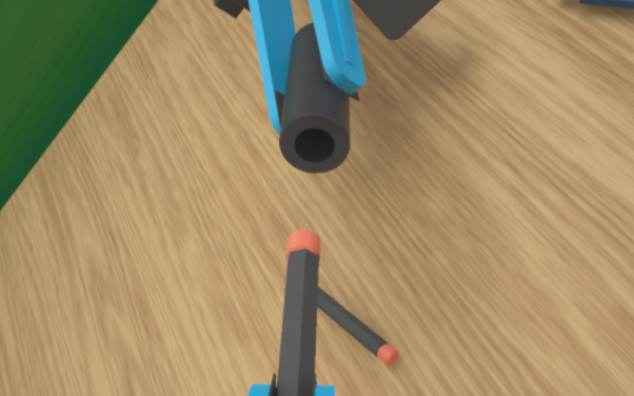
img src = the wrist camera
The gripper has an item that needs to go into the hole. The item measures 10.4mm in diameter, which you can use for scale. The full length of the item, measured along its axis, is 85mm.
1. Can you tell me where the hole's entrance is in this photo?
x=314, y=145

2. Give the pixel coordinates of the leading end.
x=304, y=239

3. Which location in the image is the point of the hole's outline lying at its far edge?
x=313, y=162

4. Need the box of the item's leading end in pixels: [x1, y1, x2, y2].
[291, 229, 317, 248]

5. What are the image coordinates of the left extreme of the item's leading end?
x=291, y=238

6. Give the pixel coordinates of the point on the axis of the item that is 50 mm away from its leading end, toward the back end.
x=295, y=381

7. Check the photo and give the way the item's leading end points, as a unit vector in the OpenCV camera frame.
[0.02, -0.80, 0.60]

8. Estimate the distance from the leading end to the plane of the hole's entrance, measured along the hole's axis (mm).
28.2 mm

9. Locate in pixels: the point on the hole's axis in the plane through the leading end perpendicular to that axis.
x=311, y=205

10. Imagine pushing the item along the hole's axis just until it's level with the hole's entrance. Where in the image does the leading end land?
x=308, y=180

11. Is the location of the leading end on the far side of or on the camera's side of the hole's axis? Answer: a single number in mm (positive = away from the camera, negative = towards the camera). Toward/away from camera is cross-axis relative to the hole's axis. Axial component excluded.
14.3

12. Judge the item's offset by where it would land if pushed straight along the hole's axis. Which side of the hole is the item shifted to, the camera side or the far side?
The far side, 14.3 mm.

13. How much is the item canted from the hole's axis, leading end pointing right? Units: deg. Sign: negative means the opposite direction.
0
